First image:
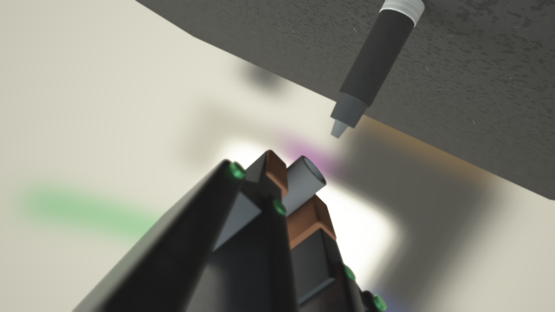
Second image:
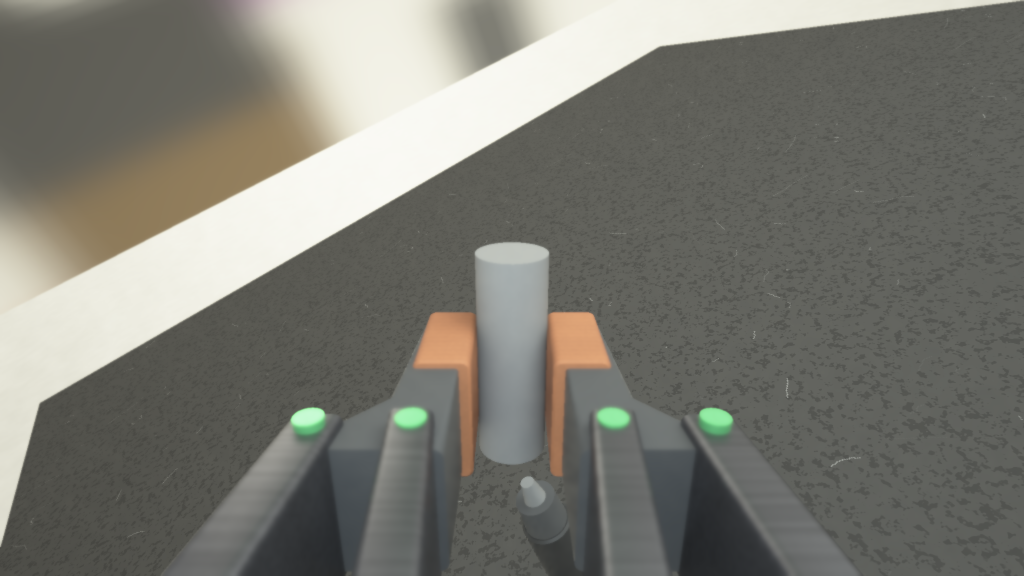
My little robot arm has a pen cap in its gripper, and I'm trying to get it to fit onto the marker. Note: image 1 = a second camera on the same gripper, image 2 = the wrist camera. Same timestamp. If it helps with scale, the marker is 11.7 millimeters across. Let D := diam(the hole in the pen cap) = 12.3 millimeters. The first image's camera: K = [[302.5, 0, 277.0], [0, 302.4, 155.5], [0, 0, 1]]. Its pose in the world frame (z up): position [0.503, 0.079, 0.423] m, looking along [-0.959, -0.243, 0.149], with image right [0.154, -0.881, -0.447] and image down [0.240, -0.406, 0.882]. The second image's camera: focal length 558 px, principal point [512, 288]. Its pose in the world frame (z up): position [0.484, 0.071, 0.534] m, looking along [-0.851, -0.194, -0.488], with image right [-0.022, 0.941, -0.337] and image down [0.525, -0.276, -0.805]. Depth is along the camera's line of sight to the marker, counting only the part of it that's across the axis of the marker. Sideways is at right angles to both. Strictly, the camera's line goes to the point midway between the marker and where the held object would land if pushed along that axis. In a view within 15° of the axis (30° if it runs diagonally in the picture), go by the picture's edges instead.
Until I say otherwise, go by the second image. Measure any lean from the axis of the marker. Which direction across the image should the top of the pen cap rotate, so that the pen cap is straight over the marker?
Left
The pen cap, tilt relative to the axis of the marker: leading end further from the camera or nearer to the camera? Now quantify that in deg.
4 deg nearer
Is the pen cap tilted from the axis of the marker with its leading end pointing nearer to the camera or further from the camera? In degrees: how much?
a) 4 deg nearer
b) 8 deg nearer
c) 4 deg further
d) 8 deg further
a
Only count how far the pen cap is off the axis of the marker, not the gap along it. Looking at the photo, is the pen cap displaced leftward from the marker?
No
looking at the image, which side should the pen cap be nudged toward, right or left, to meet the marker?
left
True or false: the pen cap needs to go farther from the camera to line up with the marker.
True
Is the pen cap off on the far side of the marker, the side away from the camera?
No
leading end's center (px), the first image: [314, 169]
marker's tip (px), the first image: [334, 136]
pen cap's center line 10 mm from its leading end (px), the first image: [295, 185]
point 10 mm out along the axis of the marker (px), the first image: [322, 158]
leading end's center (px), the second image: [512, 444]
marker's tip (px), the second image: [527, 482]
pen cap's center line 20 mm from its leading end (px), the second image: [512, 370]
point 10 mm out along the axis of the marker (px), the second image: [513, 456]
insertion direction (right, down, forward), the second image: [0.34, 0.81, 0.49]
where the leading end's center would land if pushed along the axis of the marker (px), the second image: [532, 484]
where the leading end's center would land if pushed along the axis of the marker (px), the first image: [332, 135]
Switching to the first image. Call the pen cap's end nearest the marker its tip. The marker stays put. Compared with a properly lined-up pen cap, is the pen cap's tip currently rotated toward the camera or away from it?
The tip is rotated 3° toward the camera.
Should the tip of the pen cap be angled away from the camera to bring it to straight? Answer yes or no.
yes
